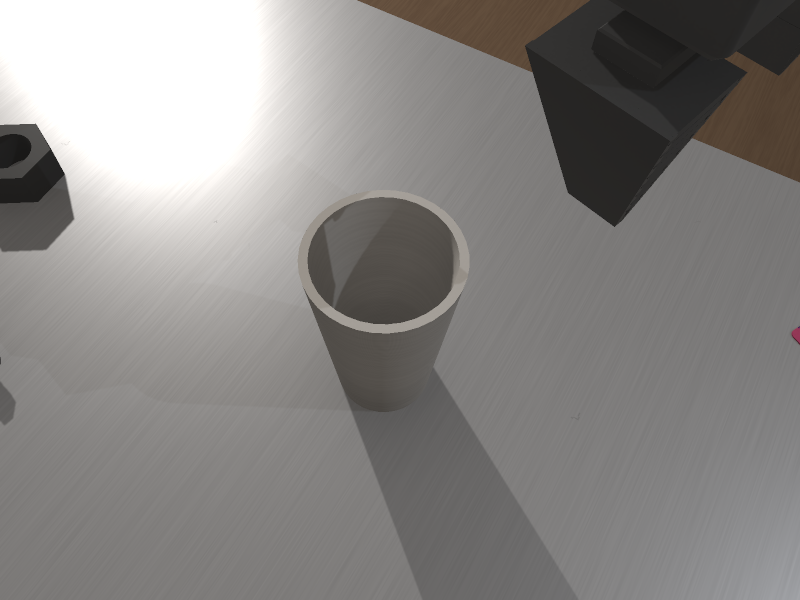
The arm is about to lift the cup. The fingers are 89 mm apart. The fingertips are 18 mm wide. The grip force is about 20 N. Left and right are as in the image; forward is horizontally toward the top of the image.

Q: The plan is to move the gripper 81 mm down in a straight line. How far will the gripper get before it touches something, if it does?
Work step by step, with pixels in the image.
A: Path of the gripper's tip: [683, 127] to [613, 263]
Height above the table: 140 mm to 59 mm
Nothing is in the way.
Answer: All the way
